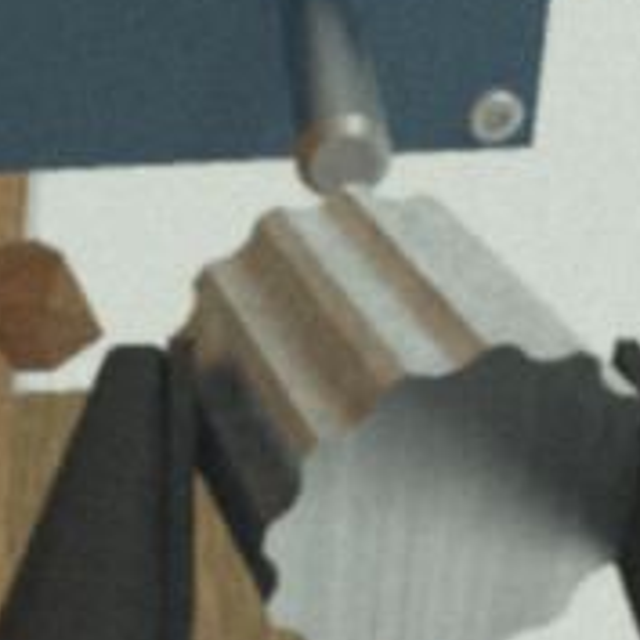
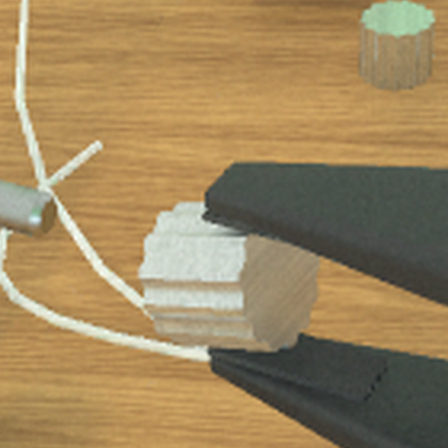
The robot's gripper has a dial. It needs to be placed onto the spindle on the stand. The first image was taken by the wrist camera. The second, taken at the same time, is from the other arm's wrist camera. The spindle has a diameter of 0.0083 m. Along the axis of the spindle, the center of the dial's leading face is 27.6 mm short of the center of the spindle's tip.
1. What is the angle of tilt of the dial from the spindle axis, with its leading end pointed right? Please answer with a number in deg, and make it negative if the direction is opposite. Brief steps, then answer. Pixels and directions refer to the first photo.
Leading end at [333, 346]
10 mm back along its center line: [393, 429]
If it were straight, that would be at [345, 443]
The difference has a component of 48.9 px right
At about 16.22 px/mm, that's 48.9 / 16.22 = 3.0 mm
Its back end leans asin(3.0 / 10) = 17° that way, so its leading end points left
=> -17
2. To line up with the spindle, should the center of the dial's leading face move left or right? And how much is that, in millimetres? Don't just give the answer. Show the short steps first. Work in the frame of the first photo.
Leading end at [333, 346], spindle at [344, 165]
Gap along the axis ≈ 27.6 mm
Pushed straight on, it lands at [307, 150]
Its miss has a component of 34.2 px left
Scale that way ≈ 11.88 px/mm
Offset = 34.2 / 11.88 = 2.9 mm
=> right, 2.9 mm
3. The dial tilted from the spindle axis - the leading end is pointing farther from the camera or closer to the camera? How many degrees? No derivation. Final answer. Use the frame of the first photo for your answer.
farther, 1 degree
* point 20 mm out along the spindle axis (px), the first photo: [367, 300]
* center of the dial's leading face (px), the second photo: [183, 273]
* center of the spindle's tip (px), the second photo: [48, 216]
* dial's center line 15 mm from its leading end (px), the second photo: [257, 276]
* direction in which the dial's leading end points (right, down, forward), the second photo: [-0.80, -0.08, 0.59]
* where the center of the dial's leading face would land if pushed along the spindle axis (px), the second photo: [46, 236]
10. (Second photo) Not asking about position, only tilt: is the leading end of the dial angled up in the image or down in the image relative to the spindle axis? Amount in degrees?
down, 11 degrees
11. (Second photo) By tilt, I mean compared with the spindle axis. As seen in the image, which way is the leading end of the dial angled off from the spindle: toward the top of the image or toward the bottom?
bottom
